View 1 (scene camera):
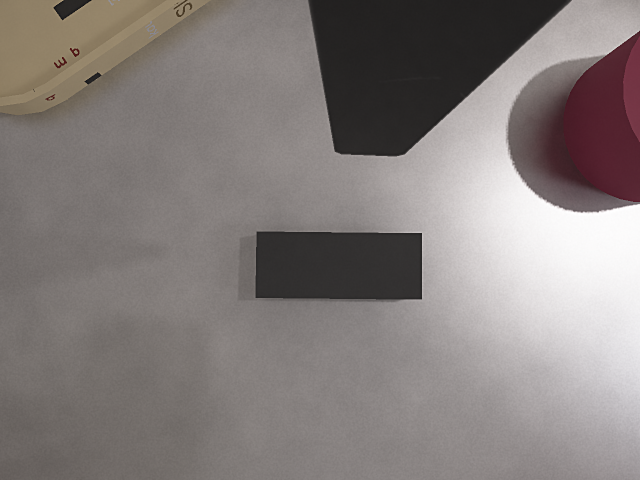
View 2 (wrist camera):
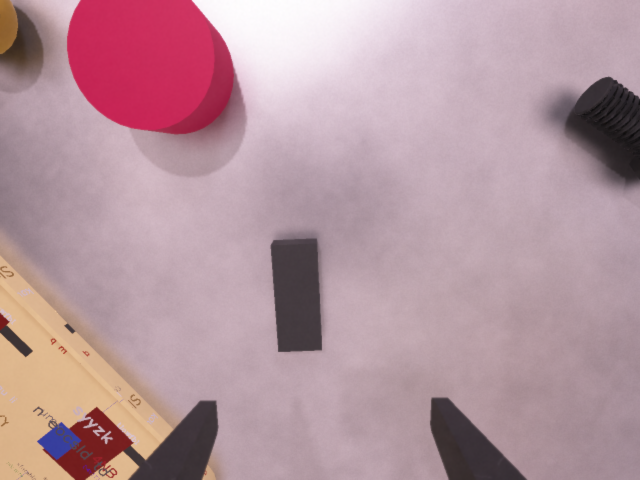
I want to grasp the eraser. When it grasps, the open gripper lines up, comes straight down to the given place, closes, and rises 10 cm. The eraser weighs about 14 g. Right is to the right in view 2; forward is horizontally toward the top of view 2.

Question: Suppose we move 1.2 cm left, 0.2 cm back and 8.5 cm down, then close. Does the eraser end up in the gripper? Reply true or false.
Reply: false
